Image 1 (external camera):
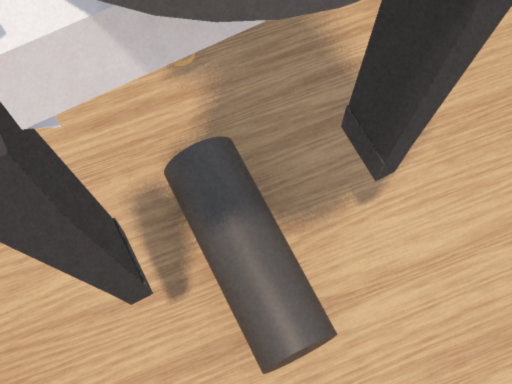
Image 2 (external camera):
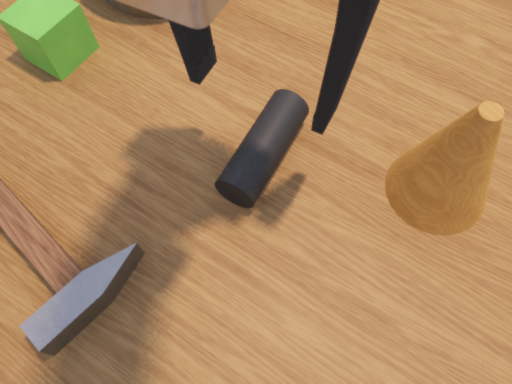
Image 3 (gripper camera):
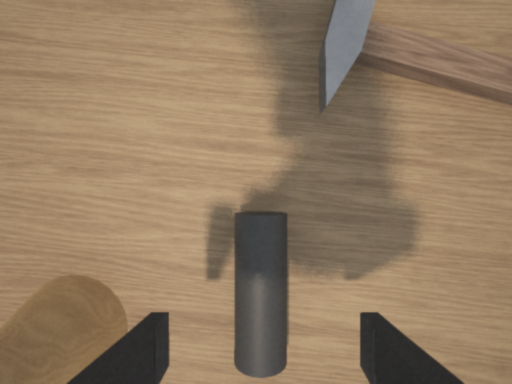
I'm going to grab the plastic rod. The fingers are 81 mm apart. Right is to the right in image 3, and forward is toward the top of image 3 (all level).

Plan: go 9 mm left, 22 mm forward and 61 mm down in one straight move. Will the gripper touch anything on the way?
No.
